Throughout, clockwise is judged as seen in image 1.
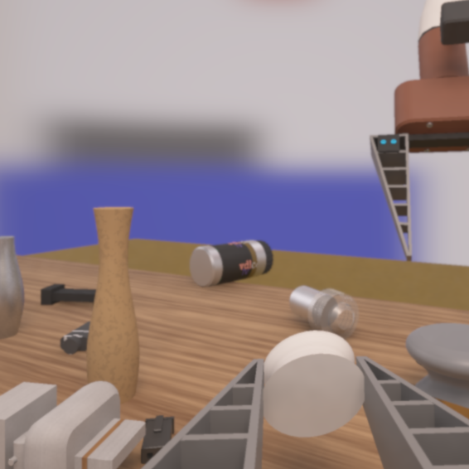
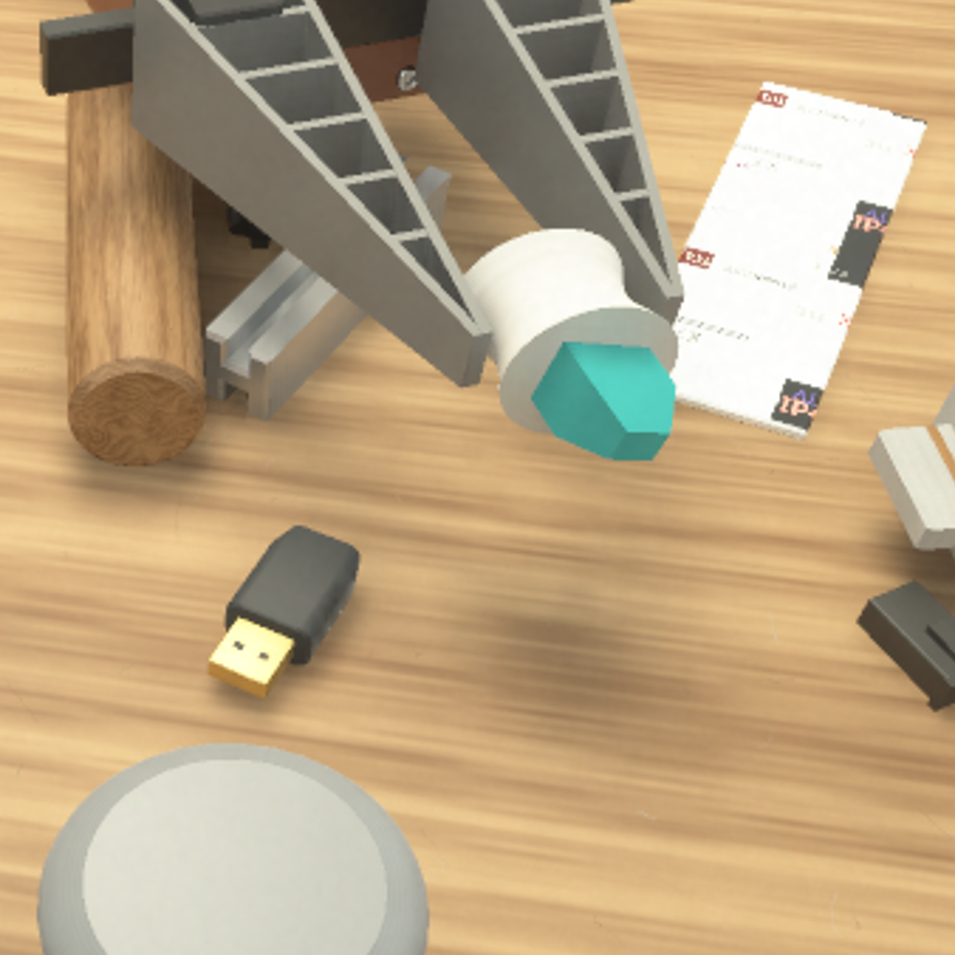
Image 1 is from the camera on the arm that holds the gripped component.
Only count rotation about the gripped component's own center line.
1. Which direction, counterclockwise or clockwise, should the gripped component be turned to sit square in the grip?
Clockwise

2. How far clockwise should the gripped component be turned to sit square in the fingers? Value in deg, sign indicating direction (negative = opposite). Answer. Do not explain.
+16
